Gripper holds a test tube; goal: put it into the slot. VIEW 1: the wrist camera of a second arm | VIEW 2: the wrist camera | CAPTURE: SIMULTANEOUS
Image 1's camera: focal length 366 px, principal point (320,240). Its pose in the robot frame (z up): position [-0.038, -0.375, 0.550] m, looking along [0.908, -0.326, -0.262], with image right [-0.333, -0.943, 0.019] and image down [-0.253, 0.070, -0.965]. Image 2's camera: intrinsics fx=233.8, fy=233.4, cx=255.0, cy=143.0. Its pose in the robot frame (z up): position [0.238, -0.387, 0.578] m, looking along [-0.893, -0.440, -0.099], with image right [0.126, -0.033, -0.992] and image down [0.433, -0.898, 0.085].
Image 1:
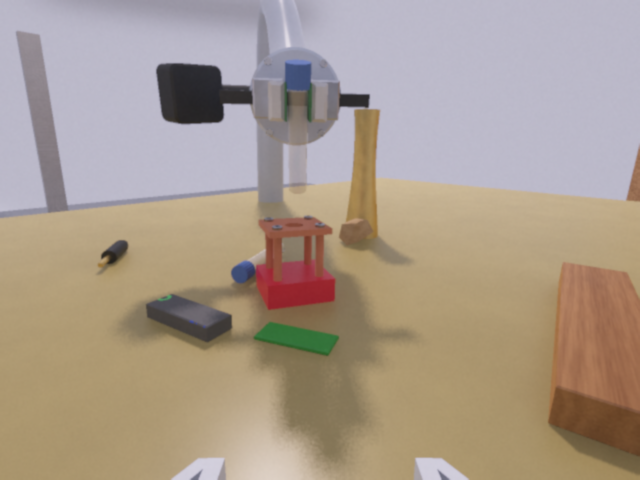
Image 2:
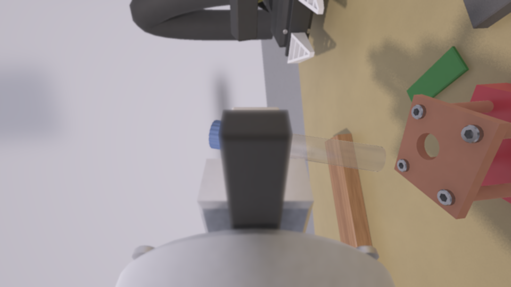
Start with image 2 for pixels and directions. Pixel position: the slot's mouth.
(427,146)
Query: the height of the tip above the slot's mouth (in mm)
20.0 mm
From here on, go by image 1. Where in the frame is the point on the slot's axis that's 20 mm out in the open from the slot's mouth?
(294,190)
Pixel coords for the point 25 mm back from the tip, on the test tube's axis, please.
(297,149)
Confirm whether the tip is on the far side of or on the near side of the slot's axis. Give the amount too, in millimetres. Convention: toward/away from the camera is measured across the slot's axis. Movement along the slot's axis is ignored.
far side, 2.5 mm
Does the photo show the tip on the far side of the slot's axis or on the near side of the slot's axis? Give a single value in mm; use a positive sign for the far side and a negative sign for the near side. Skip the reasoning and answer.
2.5
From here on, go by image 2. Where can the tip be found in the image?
(381,159)
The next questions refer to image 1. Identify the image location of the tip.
(297,190)
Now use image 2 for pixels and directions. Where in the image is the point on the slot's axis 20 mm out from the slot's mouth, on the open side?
(379,151)
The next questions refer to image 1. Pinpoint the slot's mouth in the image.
(294,225)
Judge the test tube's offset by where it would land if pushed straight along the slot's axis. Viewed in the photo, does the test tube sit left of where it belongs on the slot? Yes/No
No
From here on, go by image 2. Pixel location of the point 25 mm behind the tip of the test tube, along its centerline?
(315,149)
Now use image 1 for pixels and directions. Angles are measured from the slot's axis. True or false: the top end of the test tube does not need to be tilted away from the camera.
False
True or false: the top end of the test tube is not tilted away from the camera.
True
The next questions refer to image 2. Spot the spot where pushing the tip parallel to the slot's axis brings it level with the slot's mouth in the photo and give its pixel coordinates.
(428,154)
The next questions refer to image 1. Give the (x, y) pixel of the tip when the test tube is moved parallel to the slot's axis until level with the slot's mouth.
(297,224)
